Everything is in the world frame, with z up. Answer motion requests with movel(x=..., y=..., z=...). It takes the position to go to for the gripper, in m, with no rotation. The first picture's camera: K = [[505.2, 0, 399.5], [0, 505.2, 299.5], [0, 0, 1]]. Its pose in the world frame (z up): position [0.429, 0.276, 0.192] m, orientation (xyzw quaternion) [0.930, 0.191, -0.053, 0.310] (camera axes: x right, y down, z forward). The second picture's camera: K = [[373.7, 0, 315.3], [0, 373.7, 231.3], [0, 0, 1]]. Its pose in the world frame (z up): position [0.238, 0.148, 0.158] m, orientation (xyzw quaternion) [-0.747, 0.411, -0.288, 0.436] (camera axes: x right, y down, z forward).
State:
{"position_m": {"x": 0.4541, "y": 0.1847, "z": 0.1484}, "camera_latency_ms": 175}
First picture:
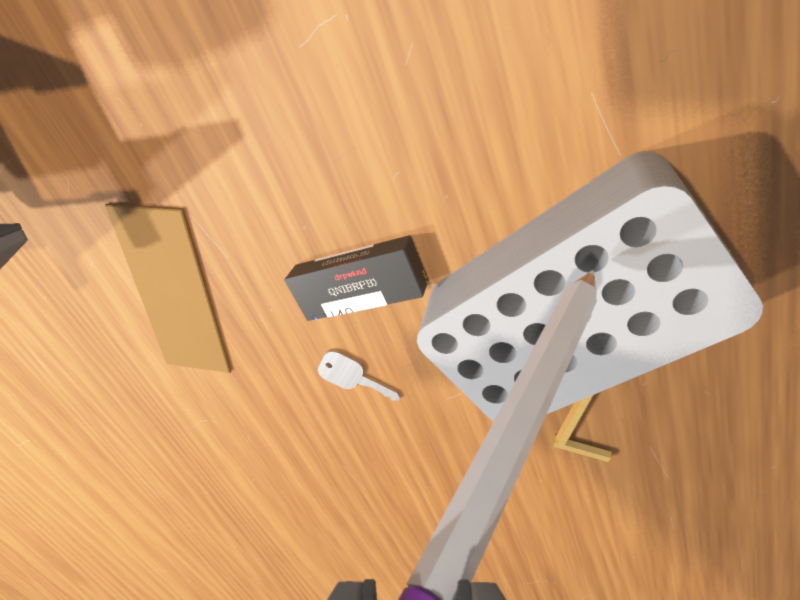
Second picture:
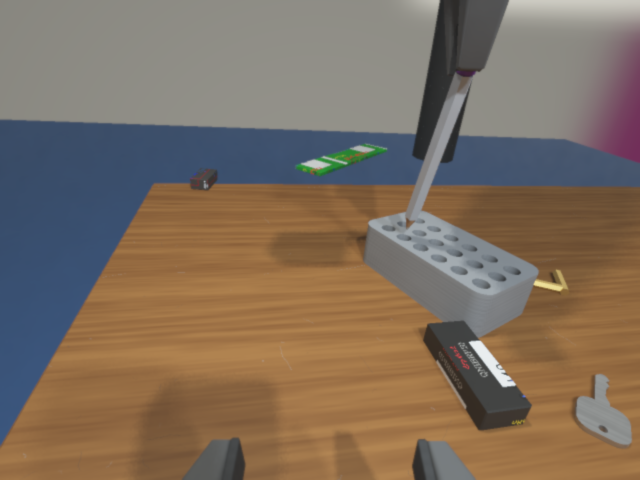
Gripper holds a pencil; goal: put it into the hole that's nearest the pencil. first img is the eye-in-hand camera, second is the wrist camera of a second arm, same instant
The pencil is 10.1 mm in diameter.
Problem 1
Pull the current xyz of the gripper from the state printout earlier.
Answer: {"x": 0.4541, "y": 0.1847, "z": 0.1484}

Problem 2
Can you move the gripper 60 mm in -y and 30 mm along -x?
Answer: movel(x=0.4241, y=0.1247, z=0.1484)
